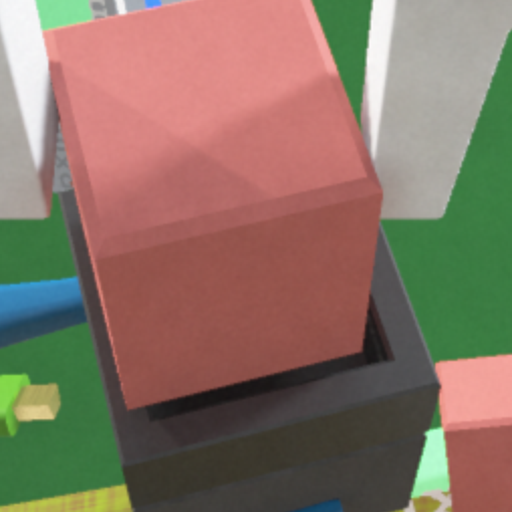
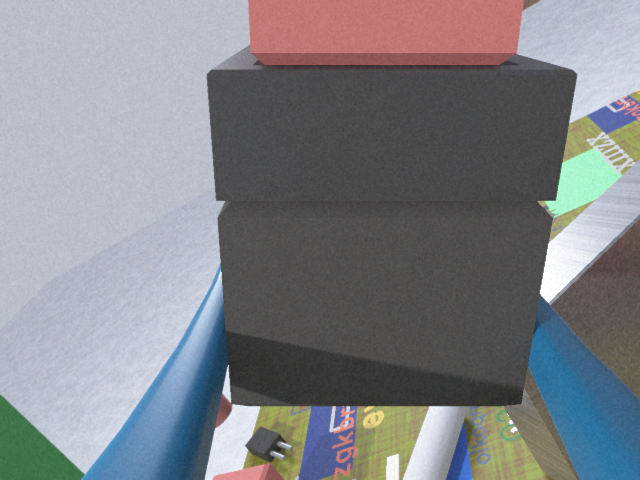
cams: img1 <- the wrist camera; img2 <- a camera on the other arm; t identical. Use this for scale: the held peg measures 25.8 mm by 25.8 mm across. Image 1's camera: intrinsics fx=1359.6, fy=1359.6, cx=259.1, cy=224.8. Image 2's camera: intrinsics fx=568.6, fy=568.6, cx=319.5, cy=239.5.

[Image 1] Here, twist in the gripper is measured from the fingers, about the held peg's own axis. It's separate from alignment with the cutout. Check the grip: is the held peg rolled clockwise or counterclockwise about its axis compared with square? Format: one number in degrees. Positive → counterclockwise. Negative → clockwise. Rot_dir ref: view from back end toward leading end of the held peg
+15

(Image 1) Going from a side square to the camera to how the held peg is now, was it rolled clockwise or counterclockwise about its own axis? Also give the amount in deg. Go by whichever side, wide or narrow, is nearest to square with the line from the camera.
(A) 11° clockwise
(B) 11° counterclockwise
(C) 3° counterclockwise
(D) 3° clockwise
B

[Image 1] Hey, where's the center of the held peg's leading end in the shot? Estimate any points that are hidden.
[216, 283]

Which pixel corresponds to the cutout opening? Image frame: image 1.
[241, 283]

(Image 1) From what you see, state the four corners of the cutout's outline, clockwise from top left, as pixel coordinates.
[102, 213], [320, 163], [389, 357], [153, 416]

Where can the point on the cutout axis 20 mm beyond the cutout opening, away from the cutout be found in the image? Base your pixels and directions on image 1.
[239, 186]

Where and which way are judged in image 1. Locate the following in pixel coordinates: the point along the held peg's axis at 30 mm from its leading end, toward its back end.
[206, 128]

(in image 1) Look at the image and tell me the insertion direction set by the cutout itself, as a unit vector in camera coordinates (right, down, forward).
[0.00, 0.52, 0.86]

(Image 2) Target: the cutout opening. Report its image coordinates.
[375, 53]

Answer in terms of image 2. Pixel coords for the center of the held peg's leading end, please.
[372, 54]

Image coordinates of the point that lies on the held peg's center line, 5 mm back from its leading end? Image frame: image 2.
[373, 8]

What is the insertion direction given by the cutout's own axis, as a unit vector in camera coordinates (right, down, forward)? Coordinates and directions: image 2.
[0.00, 0.92, 0.39]

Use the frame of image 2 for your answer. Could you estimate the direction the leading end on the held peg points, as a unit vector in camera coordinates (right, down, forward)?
[0.00, 0.92, 0.39]

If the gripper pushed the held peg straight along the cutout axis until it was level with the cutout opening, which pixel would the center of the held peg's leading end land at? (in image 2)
[372, 55]

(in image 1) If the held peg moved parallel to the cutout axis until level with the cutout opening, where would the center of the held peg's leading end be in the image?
[216, 284]
